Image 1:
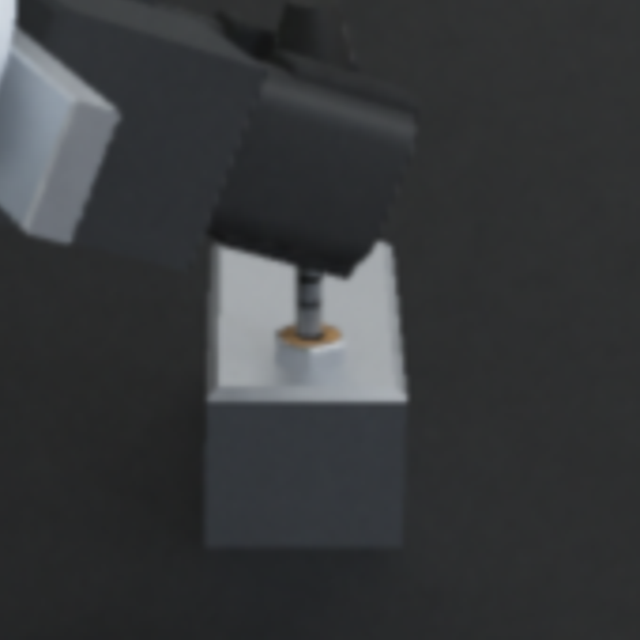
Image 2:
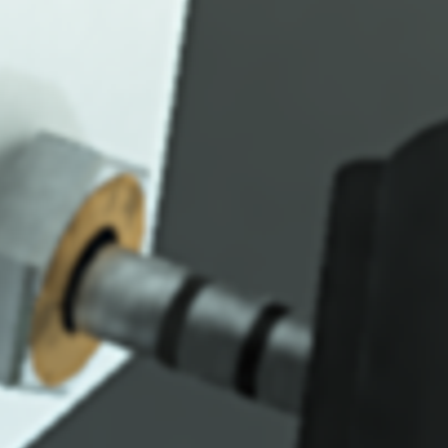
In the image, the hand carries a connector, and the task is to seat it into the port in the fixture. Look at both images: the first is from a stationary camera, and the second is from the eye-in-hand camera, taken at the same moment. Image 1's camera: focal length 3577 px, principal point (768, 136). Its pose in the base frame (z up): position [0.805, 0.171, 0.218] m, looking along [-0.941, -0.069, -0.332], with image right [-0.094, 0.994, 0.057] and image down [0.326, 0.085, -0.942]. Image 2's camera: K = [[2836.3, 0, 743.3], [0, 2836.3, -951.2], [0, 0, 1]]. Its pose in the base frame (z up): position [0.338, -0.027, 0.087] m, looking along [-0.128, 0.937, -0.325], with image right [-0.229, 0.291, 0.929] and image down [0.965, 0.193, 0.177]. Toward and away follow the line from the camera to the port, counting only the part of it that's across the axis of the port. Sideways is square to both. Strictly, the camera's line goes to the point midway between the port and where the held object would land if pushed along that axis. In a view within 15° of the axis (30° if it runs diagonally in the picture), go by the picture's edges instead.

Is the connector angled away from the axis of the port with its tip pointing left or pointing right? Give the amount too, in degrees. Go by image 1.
0 degrees
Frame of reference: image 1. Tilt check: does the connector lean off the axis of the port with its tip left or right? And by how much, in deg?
0 degrees
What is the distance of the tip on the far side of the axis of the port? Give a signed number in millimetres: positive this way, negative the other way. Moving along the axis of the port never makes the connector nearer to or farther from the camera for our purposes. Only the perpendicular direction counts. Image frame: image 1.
-0.1
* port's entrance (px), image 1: (310, 334)
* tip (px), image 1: (308, 334)
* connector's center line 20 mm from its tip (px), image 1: (310, 190)
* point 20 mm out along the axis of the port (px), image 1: (312, 191)
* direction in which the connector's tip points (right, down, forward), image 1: [-0.05, 0.94, 0.33]
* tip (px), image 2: (89, 285)
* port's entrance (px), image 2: (89, 278)
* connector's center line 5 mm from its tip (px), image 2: (197, 326)
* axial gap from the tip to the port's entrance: 0.2 mm
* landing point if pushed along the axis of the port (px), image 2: (85, 283)
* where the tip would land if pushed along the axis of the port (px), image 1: (308, 335)
